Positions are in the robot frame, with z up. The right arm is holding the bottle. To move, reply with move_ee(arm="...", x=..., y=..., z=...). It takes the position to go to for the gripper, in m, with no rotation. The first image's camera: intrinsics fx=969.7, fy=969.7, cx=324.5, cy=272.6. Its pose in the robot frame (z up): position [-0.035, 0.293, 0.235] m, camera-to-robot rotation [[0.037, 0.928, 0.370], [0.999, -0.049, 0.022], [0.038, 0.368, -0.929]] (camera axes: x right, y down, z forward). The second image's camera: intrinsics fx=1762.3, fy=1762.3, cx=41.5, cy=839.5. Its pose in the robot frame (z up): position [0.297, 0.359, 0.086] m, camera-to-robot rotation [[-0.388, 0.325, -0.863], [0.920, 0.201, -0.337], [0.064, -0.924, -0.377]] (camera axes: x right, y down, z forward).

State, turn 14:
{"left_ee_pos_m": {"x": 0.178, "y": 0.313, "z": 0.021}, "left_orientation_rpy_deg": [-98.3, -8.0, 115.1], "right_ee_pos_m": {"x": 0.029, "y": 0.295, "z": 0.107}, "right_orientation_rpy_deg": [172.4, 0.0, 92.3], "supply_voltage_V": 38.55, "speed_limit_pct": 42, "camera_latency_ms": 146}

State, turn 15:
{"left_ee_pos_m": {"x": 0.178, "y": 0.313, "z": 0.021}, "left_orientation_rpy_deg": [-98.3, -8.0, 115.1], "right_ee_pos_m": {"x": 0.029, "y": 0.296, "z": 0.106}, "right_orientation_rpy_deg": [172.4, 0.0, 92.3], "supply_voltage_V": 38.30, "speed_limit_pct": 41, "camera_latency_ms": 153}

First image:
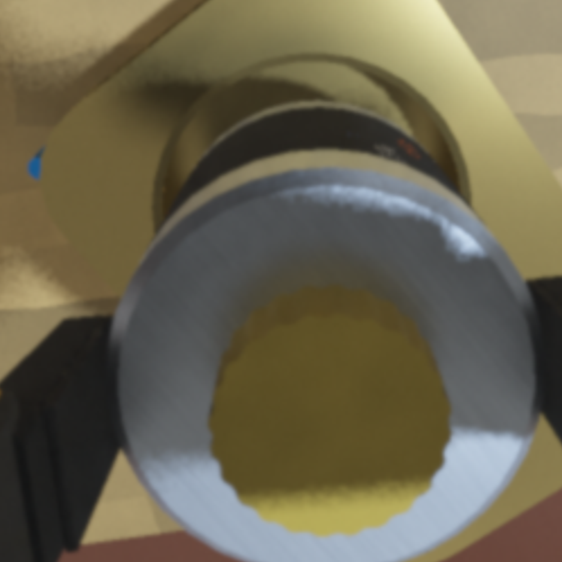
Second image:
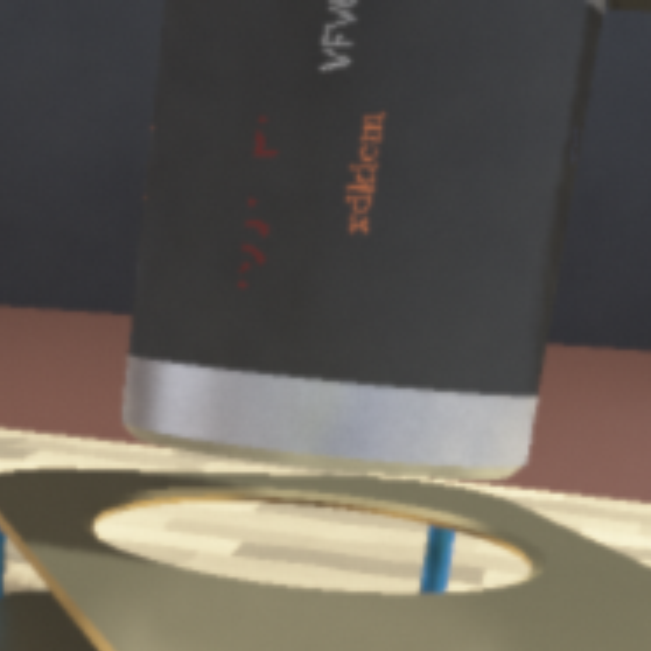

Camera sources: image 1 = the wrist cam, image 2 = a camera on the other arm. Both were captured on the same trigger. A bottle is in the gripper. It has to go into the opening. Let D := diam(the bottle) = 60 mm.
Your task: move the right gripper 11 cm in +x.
move_ee(arm="right", x=0.139, y=0.296, z=0.106)
